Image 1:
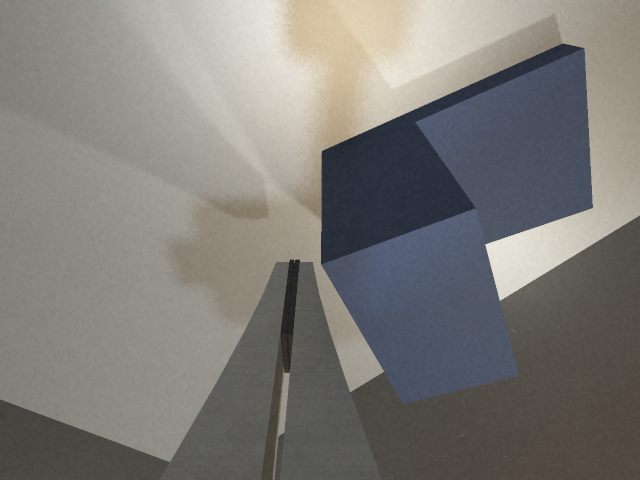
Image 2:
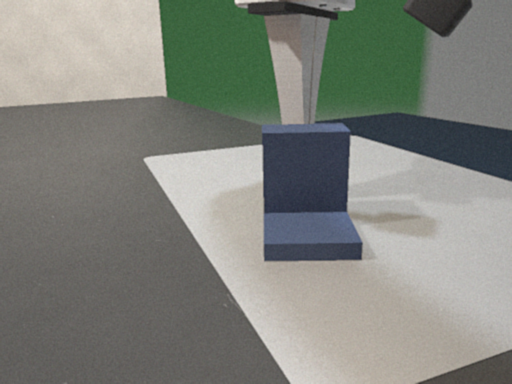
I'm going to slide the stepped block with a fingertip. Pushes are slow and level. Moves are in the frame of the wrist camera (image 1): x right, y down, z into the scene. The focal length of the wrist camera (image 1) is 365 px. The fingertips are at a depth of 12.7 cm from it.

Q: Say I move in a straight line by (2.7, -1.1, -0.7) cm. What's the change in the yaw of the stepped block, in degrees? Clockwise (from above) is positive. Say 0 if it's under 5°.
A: 0

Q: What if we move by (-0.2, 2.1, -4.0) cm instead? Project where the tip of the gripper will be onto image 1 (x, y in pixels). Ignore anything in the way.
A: (275, 382)

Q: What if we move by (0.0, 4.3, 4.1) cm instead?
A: (301, 361)

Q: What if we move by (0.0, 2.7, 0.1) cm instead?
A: (296, 354)
